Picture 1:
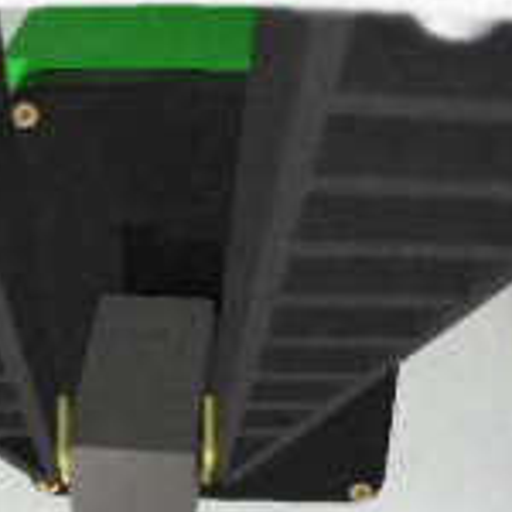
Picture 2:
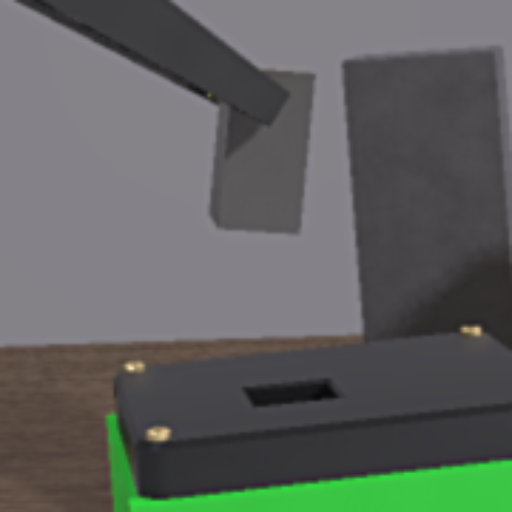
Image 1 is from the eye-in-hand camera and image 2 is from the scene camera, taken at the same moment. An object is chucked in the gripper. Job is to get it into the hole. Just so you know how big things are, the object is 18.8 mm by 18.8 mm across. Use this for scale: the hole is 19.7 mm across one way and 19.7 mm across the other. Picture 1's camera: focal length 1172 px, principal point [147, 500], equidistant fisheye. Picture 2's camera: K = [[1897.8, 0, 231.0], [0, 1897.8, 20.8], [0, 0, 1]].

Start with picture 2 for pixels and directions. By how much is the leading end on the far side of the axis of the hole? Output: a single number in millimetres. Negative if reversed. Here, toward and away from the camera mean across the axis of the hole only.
-2.0
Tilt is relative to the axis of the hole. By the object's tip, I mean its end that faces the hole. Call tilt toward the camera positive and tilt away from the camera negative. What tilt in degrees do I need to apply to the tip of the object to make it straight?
+2°
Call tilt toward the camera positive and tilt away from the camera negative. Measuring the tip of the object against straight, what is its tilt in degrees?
-2°
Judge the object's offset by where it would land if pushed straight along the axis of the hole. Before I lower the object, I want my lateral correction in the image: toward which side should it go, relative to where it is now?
The right.
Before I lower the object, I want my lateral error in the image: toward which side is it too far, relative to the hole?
The left.
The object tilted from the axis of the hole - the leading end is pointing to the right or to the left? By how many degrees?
left, 10°
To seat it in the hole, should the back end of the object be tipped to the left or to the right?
left
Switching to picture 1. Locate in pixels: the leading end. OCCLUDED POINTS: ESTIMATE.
[158, 340]
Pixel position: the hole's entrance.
[173, 271]
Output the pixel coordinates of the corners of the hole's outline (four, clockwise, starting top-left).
[124, 226], [223, 228], [220, 315], [126, 313]
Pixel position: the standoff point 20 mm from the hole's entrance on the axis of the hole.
[169, 317]
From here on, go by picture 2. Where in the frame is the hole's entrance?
[292, 392]
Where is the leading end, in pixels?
[253, 224]
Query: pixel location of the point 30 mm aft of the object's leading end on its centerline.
[265, 95]
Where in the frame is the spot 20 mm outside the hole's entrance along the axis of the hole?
[285, 307]
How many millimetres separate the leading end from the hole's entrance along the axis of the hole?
40.2 mm
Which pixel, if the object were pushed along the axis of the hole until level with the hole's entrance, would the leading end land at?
[267, 396]
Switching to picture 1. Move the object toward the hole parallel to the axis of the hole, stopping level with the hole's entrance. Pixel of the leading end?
[167, 244]
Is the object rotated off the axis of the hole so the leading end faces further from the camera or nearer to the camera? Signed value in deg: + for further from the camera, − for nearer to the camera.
-10
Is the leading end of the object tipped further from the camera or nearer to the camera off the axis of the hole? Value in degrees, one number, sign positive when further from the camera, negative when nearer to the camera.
-10
